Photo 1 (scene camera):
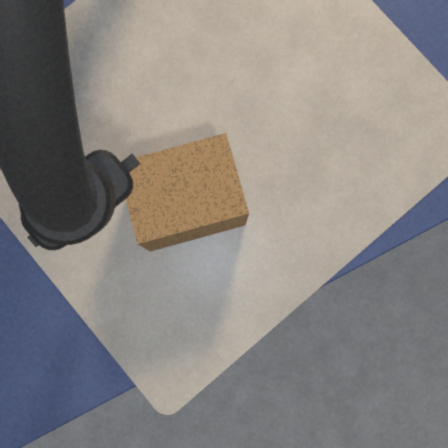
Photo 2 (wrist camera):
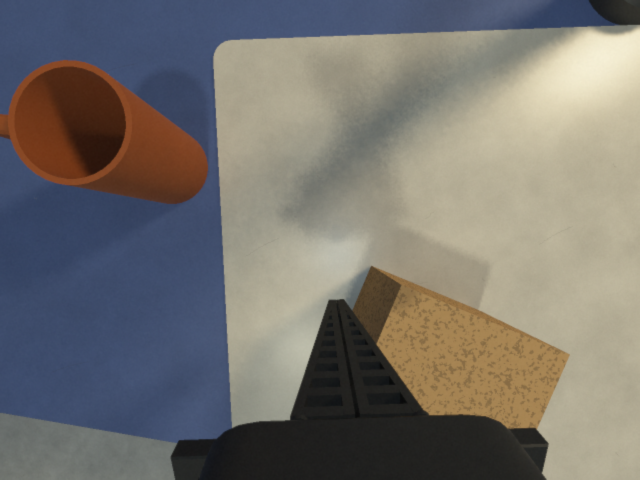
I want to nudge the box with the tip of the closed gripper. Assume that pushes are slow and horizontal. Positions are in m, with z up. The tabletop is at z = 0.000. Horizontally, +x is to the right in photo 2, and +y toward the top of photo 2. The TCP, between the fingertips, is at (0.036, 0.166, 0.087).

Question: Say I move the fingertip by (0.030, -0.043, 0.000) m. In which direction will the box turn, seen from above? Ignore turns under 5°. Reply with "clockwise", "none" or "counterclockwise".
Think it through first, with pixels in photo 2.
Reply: The push goes from (336, 305) to (382, 371).
In photo 2, it goes mostly down.
The center of mass is at (427, 348). Projected to the push's height, it's at (452, 374).
The push's line passes left of the center of mass.
Pushing down, left of the center of mass, turns it counterclockwise.
Answer: counterclockwise
